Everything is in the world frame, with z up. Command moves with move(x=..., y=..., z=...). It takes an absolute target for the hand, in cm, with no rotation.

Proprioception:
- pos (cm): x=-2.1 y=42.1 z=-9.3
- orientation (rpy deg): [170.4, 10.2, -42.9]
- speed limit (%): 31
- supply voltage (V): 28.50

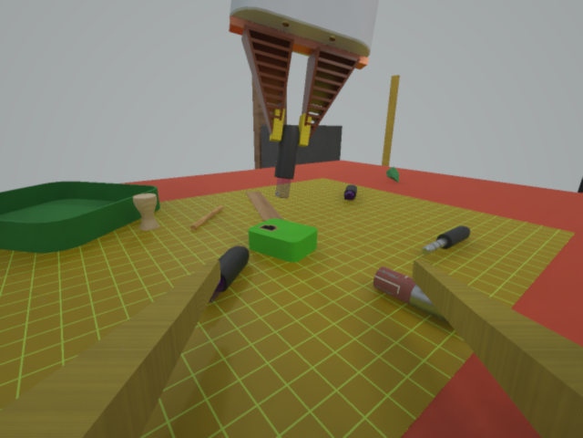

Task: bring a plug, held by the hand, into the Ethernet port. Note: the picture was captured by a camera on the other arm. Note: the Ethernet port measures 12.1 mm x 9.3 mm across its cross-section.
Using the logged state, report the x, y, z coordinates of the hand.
x=-2.1 y=42.1 z=-9.3
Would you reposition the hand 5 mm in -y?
move(x=-2.1, y=41.6, z=-9.3)
